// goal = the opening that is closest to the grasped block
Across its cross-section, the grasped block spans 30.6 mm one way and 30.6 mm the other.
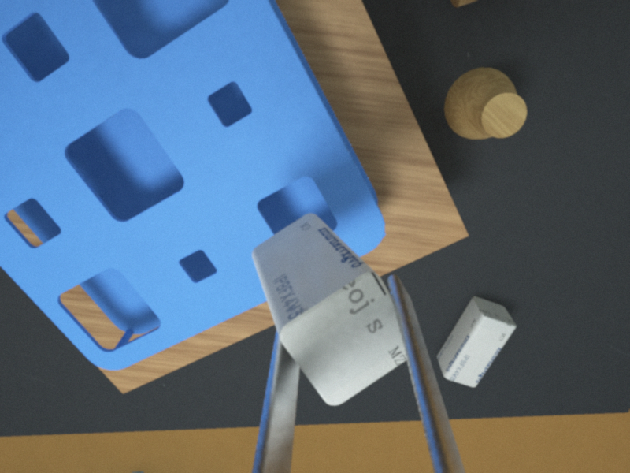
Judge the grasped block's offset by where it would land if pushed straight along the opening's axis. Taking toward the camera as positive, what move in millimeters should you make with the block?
1.0 mm
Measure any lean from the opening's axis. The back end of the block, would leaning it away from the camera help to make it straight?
Yes
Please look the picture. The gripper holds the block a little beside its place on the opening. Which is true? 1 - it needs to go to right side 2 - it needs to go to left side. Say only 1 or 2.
2
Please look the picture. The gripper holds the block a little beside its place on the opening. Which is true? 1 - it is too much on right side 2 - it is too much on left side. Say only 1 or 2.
1
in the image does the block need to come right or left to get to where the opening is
left
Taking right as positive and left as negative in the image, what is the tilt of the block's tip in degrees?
-14°
